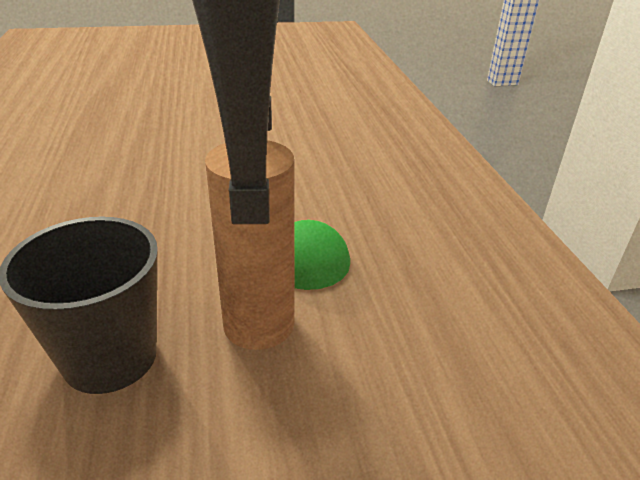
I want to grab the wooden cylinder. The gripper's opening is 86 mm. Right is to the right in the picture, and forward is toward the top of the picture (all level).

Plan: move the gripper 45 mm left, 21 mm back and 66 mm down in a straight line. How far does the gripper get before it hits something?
All the way
